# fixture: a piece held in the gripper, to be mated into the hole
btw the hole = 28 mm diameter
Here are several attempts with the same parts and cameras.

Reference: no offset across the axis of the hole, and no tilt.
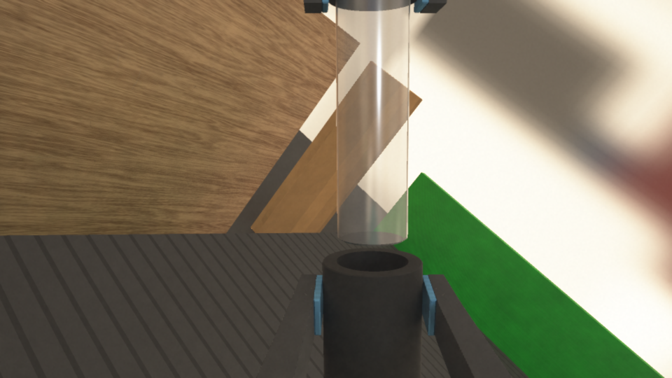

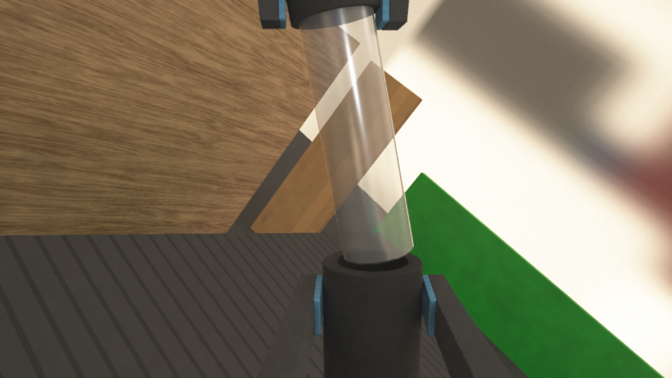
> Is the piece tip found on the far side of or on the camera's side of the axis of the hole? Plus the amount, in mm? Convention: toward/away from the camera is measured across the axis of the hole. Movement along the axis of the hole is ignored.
2.0 mm to the camera's side

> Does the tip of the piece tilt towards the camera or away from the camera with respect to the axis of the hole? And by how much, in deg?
2 degrees away
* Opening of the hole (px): (372, 260)

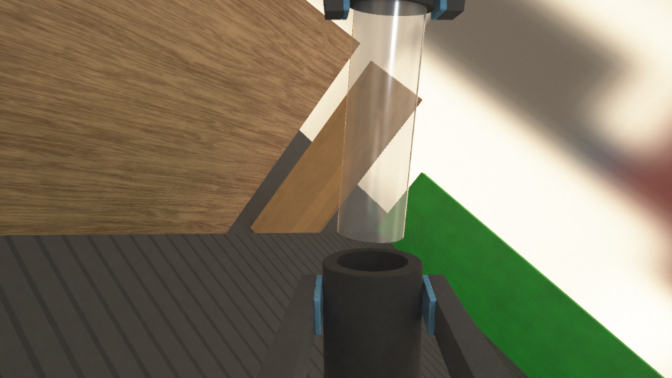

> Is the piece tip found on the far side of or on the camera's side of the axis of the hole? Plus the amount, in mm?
9.3 mm to the far side

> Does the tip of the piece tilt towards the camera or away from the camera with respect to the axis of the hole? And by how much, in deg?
2 degrees away
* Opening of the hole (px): (372, 260)

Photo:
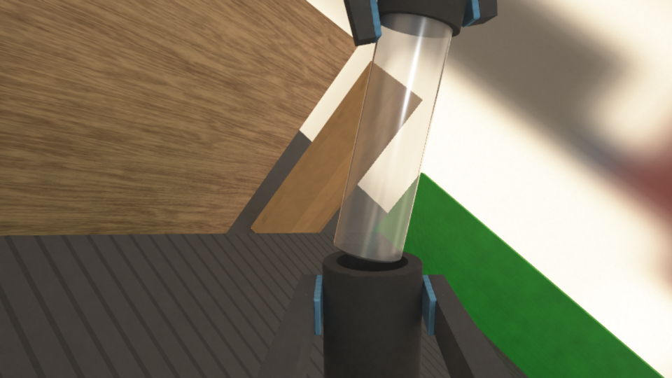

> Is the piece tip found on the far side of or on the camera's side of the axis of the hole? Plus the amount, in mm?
1.9 mm to the far side

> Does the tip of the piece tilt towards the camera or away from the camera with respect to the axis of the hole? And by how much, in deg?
2 degrees towards
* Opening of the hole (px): (372, 260)
